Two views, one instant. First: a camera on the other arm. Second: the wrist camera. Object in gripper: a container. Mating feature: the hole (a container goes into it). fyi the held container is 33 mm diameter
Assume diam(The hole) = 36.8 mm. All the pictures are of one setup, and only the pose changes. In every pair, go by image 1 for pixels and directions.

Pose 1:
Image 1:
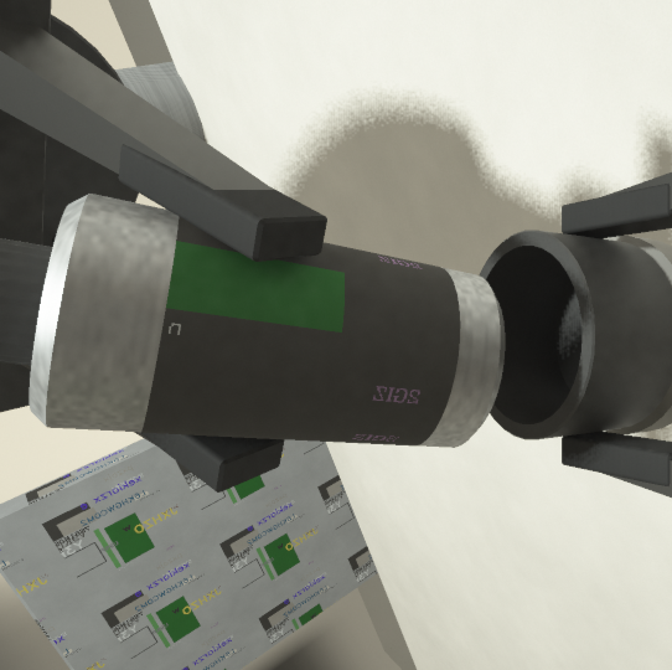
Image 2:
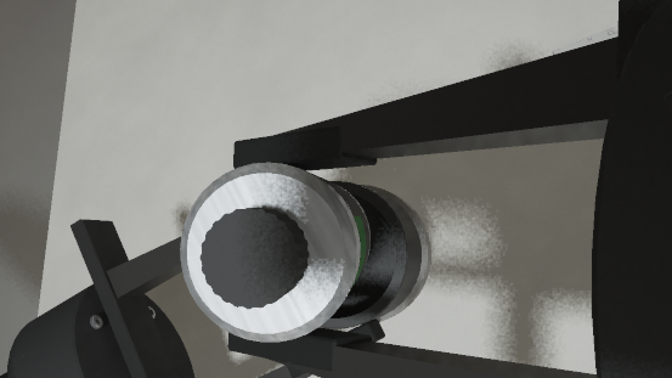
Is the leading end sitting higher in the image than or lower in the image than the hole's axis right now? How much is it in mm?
lower, 5.0 mm
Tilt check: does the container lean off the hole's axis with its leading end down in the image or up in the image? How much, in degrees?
down, 8°
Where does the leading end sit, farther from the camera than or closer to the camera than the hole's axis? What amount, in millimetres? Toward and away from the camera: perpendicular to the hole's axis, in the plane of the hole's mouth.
closer, 0.3 mm
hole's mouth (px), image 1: (522, 334)
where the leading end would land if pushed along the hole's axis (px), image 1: (524, 359)

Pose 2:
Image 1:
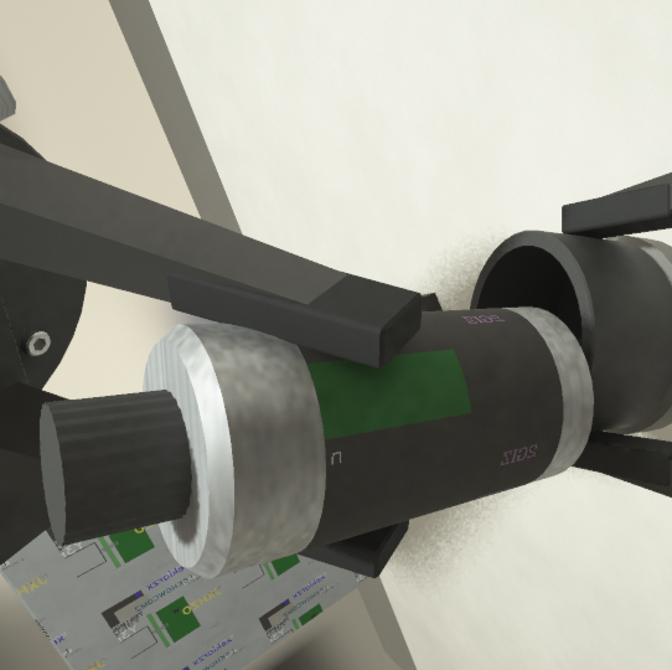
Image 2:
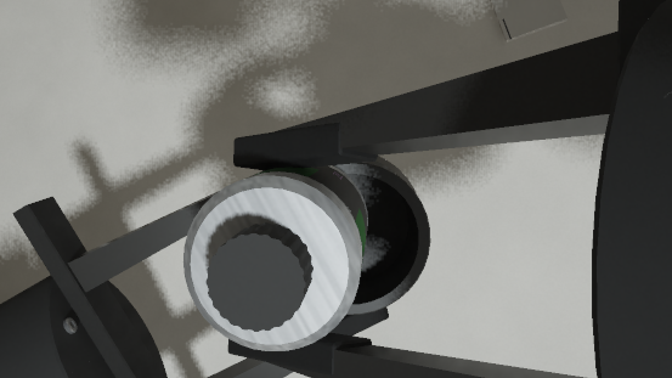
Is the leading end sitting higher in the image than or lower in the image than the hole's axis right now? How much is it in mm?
lower, 11.3 mm
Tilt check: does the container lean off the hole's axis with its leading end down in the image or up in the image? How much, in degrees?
up, 4°
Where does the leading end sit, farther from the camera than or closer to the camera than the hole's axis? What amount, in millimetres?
closer, 7.0 mm
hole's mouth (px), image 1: (522, 334)
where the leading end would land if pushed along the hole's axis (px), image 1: (545, 390)

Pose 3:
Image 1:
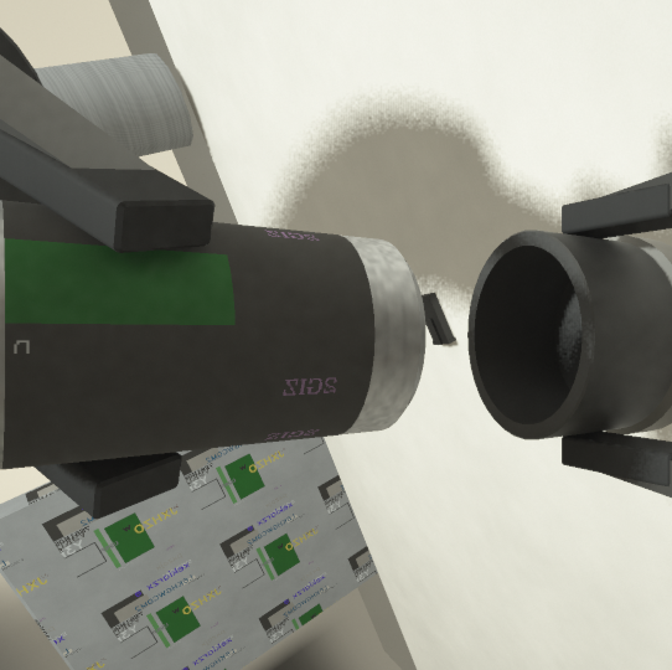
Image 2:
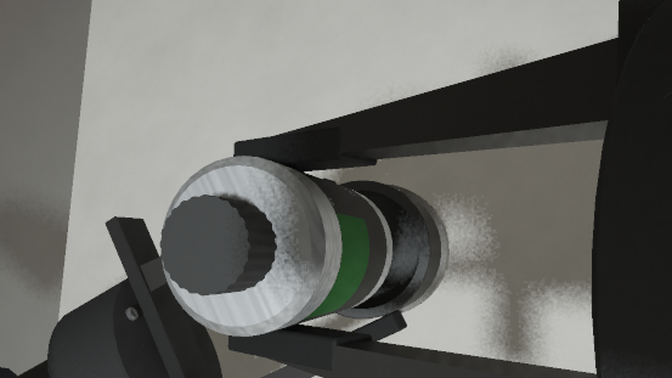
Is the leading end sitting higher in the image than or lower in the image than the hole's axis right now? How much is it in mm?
0.0 mm
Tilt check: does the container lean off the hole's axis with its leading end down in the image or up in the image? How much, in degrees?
0°
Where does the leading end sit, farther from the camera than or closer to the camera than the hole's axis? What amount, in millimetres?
0.0 mm
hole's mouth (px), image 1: (522, 334)
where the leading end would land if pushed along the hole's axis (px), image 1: (522, 334)

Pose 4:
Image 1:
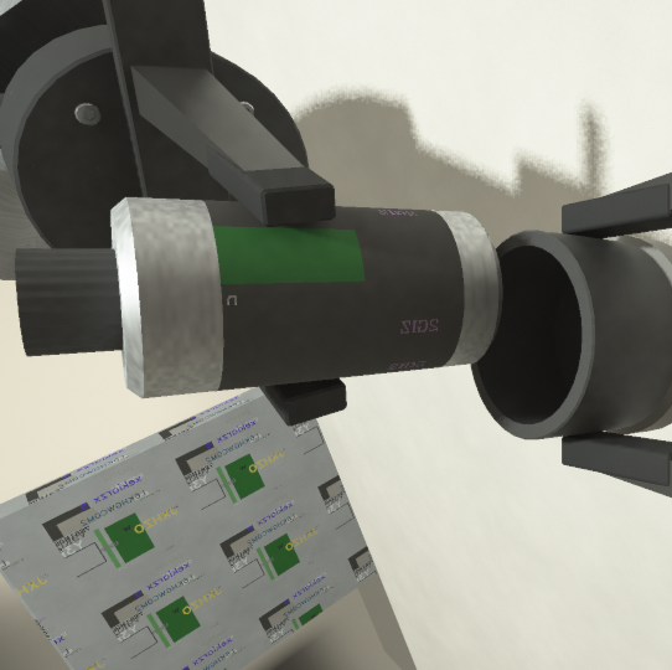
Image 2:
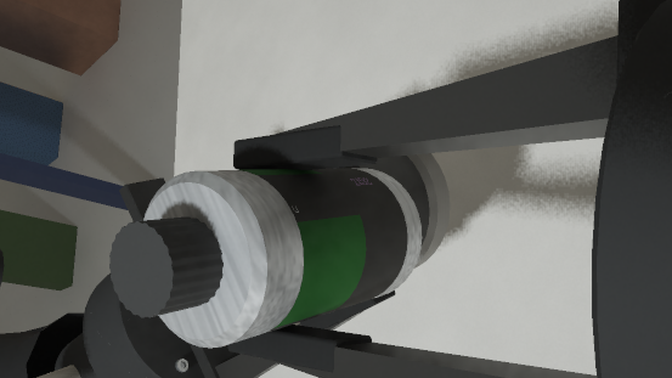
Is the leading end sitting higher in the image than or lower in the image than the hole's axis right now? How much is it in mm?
higher, 9.5 mm
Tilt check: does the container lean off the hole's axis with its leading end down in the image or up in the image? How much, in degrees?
up, 4°
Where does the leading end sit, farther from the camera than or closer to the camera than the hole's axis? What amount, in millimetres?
farther, 15.6 mm
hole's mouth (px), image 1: (522, 334)
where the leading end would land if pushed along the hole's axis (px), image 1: (482, 289)

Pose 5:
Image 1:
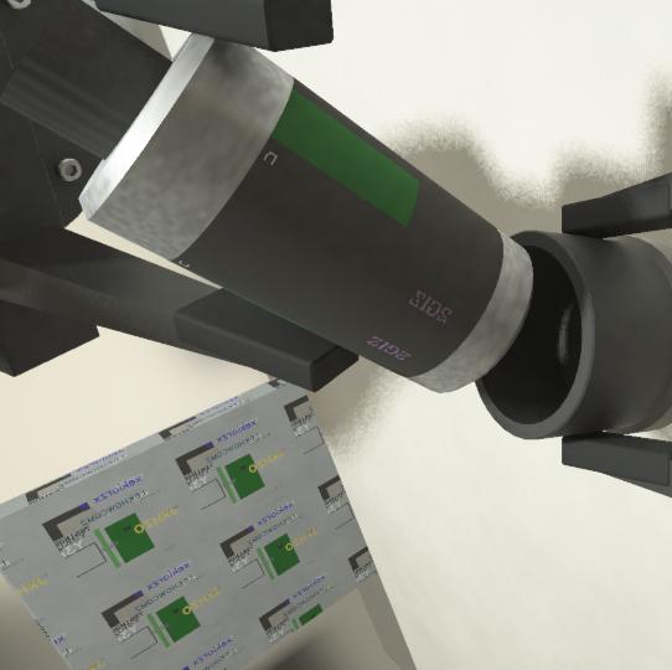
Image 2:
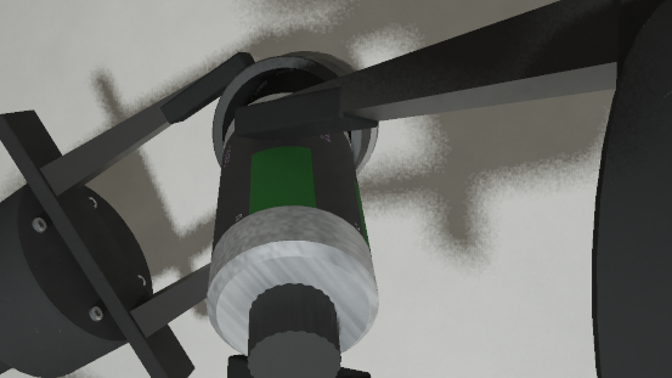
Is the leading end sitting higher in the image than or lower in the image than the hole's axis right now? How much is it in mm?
higher, 3.0 mm
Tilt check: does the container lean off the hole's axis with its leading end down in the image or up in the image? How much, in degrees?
down, 27°
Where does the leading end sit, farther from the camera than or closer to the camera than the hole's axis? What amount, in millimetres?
farther, 1.2 mm
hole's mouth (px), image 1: (522, 334)
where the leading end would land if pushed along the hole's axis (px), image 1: (519, 320)
